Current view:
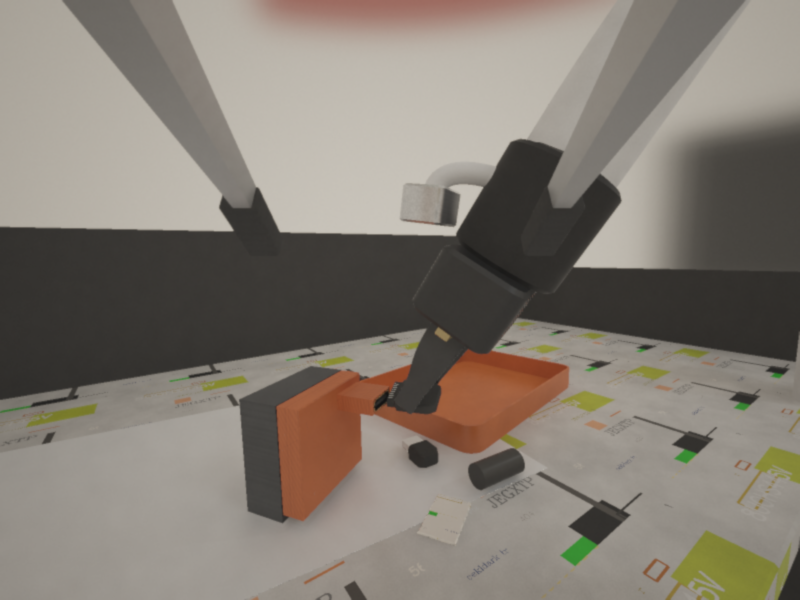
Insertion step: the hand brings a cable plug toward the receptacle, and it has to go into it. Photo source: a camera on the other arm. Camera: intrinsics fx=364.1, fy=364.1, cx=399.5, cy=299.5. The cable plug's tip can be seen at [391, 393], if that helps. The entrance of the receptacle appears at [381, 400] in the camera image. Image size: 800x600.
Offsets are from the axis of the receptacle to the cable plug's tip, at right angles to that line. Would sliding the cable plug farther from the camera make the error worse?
Yes
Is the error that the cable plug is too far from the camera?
Yes
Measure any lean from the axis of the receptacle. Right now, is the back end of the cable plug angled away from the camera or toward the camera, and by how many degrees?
Away from the camera, 3 degrees
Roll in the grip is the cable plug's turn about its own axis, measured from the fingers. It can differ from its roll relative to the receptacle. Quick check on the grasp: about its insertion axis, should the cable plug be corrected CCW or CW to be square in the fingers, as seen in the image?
CW
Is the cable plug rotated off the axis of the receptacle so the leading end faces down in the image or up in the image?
down
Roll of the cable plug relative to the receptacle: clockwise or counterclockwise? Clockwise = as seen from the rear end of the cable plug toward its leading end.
counterclockwise
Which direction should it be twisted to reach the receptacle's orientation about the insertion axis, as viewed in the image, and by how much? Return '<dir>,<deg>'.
clockwise,22
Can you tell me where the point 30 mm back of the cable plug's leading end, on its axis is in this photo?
[428, 397]
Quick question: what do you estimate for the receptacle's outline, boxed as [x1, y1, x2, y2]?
[374, 391, 388, 410]
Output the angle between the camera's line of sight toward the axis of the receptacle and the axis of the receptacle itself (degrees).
66°
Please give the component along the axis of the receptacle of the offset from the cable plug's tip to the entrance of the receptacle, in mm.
1.8 mm
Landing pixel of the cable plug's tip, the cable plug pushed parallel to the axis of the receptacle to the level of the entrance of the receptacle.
[389, 393]
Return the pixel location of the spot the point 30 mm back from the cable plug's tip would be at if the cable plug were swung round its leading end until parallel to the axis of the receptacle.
[427, 399]
